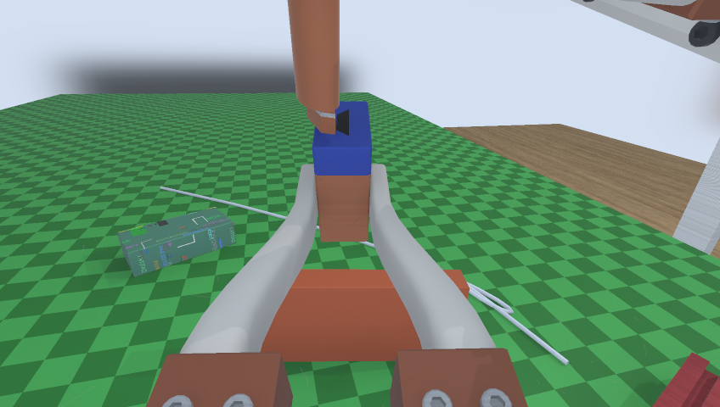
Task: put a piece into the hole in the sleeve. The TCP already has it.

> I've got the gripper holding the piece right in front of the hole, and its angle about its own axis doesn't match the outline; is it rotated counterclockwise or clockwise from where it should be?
It's rotated 29° counterclockwise from where it should be.
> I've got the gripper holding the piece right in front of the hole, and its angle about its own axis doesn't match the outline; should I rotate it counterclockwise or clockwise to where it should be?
Rotate it 29° clockwise.
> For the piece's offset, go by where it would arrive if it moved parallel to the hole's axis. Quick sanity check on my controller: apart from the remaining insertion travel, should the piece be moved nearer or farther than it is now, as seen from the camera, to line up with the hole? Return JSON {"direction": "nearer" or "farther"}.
{"direction": "farther"}
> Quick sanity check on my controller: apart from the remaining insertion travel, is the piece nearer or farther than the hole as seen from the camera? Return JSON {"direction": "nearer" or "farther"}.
{"direction": "nearer"}
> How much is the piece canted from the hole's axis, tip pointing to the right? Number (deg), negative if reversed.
-1
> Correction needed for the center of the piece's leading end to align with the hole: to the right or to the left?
Right
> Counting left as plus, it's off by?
6.0 mm
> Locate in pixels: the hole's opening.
x=342, y=121
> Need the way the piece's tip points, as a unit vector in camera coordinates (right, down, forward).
[-0.04, 0.73, 0.69]
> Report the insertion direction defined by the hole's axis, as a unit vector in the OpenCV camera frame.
[-0.01, 0.74, 0.67]
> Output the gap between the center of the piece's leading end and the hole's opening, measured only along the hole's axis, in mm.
1.3
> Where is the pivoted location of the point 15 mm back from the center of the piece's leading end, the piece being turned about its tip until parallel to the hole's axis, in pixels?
x=314, y=61
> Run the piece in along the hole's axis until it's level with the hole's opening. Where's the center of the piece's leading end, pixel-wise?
x=319, y=129
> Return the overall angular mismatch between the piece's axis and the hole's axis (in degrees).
2
